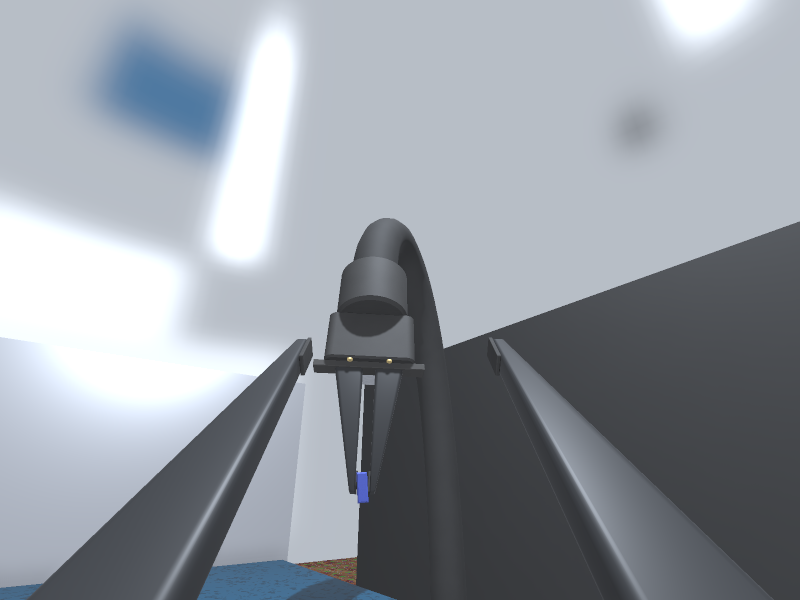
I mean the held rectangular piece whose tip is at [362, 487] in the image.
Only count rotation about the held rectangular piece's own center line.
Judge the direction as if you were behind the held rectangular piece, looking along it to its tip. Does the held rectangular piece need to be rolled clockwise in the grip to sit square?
no
